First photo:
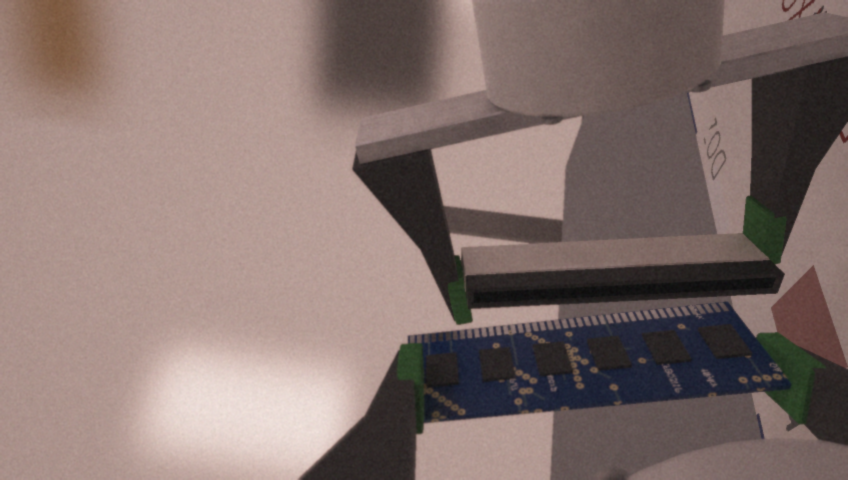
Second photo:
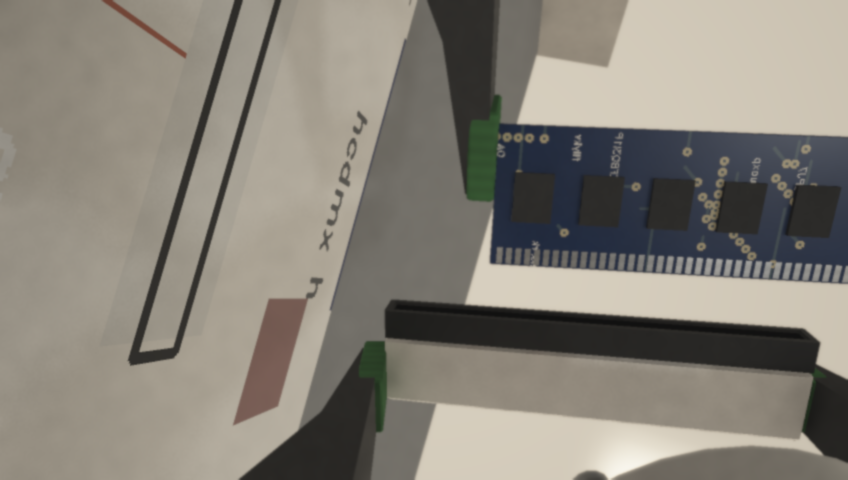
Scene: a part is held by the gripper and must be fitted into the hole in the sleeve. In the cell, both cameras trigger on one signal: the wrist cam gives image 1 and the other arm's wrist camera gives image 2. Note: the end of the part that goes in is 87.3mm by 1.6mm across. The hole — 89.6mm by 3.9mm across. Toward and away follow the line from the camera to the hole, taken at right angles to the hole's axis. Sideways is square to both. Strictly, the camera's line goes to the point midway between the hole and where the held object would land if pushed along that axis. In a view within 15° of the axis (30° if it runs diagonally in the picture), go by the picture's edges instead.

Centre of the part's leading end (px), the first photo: (564, 320)
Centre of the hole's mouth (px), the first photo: (624, 291)
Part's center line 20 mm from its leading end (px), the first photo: (582, 373)
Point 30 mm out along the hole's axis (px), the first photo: (666, 364)
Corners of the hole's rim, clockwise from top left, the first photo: (474, 293), (777, 278), (773, 289), (474, 304)
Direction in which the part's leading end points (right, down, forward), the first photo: [0.00, -0.52, 0.85]
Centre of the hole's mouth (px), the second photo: (586, 319)
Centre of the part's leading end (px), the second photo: (693, 274)
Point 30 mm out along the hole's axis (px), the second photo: (598, 189)
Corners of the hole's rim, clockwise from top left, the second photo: (397, 302), (798, 331), (807, 338), (393, 308)
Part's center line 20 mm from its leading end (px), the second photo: (710, 182)
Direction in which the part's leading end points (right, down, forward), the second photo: [-0.03, 0.96, 0.27]
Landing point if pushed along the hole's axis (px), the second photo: (686, 327)
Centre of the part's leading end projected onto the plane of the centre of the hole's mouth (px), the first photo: (553, 293)

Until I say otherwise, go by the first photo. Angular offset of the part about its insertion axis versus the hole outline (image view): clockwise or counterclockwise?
counterclockwise

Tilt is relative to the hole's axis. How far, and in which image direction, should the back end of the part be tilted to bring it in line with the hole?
2° to the right

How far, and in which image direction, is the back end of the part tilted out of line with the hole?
2° to the left

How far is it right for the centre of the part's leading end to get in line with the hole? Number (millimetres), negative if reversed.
19

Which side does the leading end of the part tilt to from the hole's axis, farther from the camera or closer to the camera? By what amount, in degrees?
1° farther

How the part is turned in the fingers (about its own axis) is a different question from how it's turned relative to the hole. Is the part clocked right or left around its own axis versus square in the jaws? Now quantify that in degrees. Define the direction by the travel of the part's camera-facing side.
6° left

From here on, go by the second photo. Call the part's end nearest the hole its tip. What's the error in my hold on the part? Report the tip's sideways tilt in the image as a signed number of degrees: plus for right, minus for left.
-2°

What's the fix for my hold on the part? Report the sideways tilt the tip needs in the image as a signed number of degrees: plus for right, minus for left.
2°
